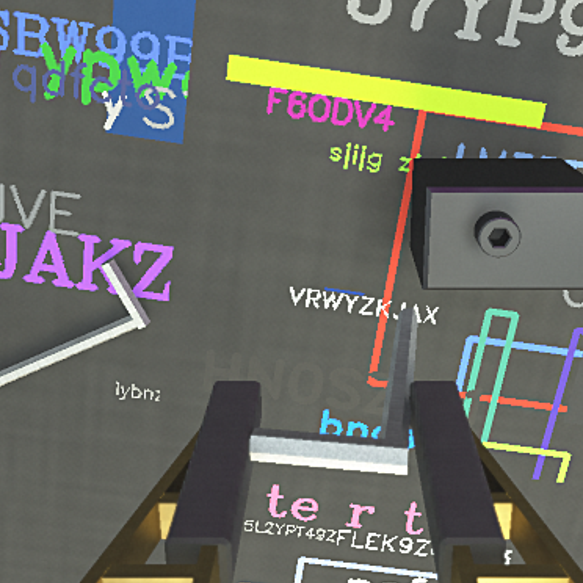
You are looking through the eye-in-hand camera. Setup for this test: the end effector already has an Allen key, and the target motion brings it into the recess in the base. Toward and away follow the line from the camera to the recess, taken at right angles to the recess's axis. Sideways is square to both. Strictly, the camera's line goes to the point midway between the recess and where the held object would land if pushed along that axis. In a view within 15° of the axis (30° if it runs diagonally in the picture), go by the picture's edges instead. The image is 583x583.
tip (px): (408,315)
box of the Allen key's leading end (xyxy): [398, 307, 417, 324]
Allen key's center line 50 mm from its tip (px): (396,420)
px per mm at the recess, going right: 4.1
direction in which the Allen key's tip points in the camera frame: [0.15, -0.16, 0.98]
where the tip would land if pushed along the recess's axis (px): (402,292)
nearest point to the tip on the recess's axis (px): (513,257)

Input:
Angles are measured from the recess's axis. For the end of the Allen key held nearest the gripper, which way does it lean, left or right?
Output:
left

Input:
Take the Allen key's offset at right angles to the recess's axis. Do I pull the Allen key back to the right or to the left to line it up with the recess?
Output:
right

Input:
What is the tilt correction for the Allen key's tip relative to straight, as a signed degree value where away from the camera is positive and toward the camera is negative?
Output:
-10°

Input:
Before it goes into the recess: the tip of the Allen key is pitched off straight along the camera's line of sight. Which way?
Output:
Away from the lens

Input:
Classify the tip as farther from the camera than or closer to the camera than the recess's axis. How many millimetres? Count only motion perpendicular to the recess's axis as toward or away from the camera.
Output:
farther, 3.8 mm

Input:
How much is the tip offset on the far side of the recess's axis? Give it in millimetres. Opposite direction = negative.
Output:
3.8
